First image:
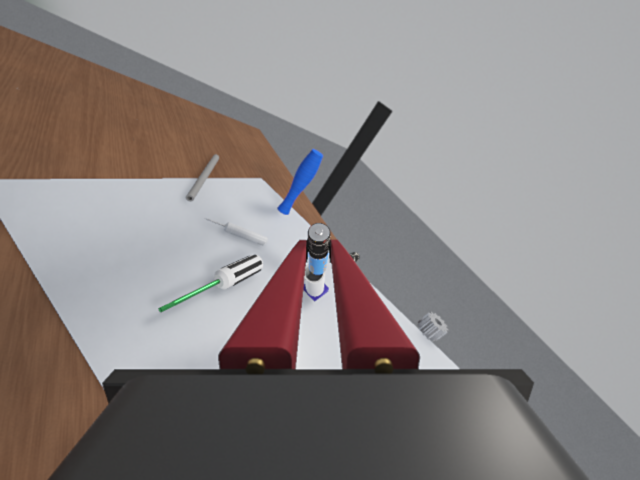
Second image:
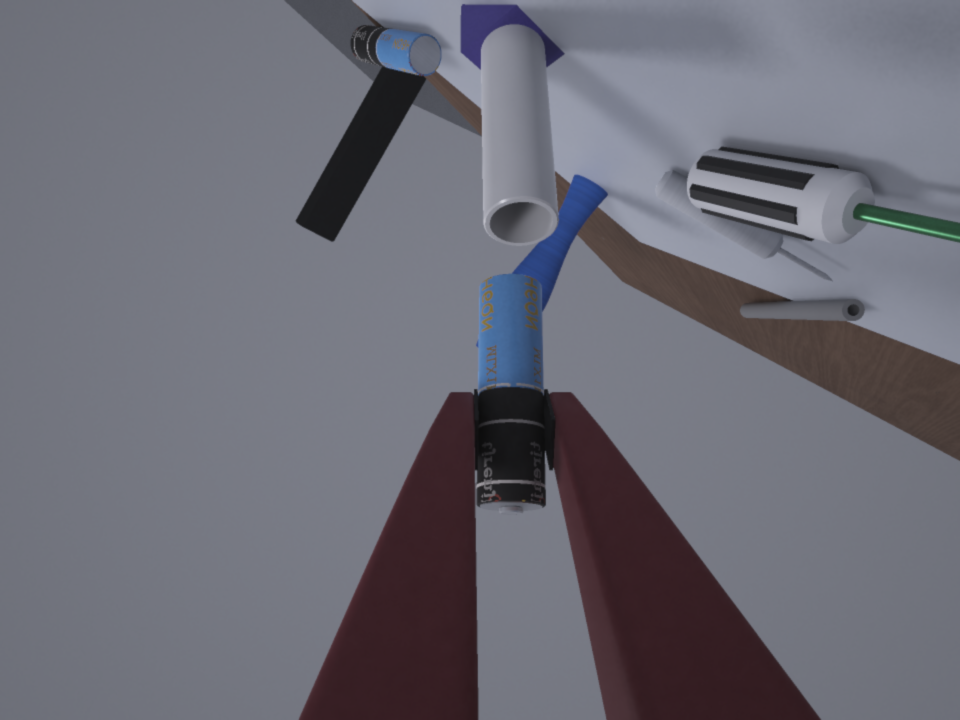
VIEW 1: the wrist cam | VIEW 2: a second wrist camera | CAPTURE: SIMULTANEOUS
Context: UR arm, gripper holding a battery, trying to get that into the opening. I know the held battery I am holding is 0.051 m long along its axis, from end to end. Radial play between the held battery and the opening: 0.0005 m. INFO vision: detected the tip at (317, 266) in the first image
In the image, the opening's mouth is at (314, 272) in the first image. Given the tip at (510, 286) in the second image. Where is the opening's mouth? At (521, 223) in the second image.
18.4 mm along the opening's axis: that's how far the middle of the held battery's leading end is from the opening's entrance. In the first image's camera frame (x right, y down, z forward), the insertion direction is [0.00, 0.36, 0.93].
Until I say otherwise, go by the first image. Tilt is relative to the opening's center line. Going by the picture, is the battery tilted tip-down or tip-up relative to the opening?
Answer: tip-down
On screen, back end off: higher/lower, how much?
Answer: Higher, 9°
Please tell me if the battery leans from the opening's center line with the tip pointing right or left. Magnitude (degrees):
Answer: left, 1°
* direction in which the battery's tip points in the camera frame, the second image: [0.01, -0.94, 0.34]
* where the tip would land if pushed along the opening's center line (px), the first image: (317, 272)
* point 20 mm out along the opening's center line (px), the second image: (524, 291)
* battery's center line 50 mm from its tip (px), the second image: (511, 507)
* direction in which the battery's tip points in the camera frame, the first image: [-0.02, 0.51, 0.86]
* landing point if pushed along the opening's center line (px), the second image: (508, 223)
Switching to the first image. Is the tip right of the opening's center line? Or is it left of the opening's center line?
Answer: right
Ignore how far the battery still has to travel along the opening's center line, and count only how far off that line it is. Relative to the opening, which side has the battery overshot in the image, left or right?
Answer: Right
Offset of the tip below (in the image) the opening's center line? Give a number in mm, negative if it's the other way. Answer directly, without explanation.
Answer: -0.2
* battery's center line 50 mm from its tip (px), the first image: (319, 232)
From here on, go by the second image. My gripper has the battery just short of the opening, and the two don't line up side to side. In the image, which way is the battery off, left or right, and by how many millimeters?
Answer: Left, 3.1 mm
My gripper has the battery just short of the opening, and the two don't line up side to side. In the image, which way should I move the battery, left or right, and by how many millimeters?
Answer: Right, 3.1 mm
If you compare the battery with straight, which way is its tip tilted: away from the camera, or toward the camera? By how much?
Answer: Toward the camera, 9 degrees
